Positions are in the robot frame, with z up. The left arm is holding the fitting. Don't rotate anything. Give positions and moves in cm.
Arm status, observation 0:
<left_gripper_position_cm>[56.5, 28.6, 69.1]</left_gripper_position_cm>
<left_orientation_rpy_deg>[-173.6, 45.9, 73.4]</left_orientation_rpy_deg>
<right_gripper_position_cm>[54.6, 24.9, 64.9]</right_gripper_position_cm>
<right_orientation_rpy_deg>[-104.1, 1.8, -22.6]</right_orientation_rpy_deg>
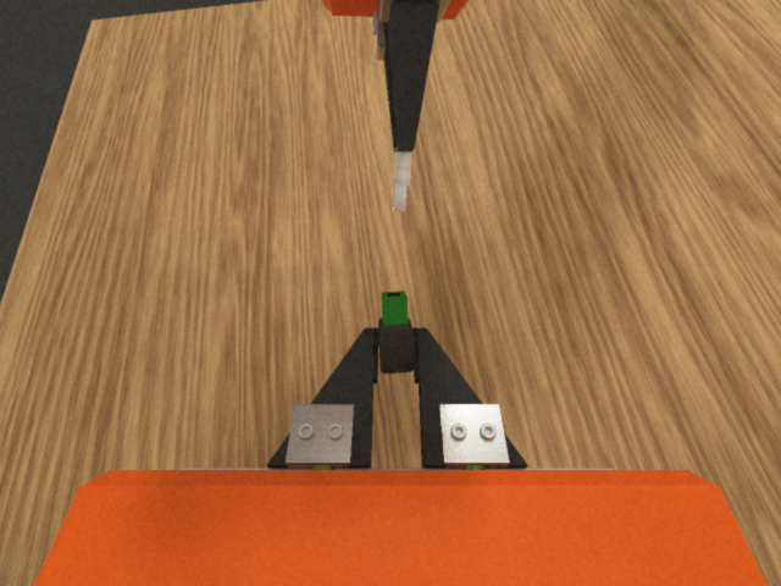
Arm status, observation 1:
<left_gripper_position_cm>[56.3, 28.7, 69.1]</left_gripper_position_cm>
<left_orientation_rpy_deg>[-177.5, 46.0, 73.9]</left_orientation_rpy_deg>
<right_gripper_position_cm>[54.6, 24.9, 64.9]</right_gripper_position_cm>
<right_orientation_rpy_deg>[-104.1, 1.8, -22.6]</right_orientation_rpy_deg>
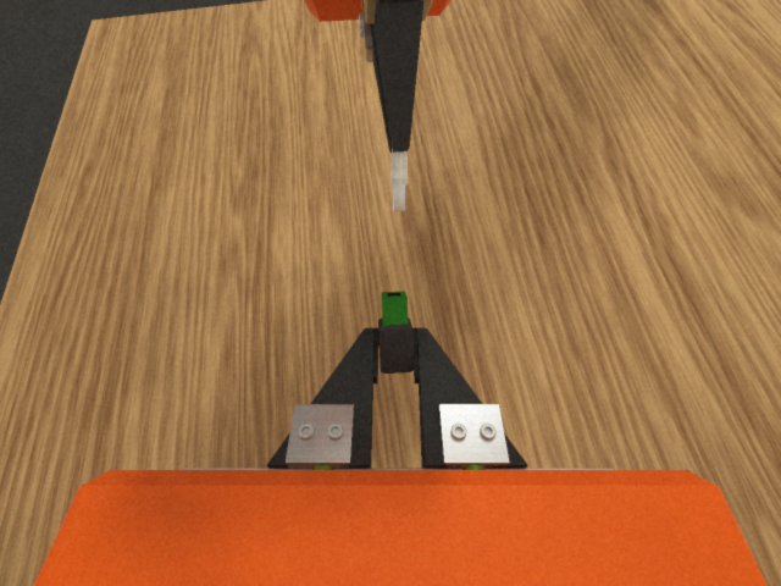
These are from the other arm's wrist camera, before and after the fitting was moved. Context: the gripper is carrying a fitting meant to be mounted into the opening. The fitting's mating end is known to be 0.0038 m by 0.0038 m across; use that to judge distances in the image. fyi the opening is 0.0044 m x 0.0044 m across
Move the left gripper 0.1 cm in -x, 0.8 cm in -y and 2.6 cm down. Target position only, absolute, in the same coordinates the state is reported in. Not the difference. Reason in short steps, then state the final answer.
Now at [56.3, 28.7, 69.1]
Move by [-0.1, -0.8, -2.6]
x: 56.3 - 0.1 = 56.2
y: 28.7 - 0.8 = 27.9
z: 69.1 - 2.6 = 66.5
Final answer: [56.2, 27.9, 66.5]

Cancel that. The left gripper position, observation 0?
[56.5, 28.6, 69.1]
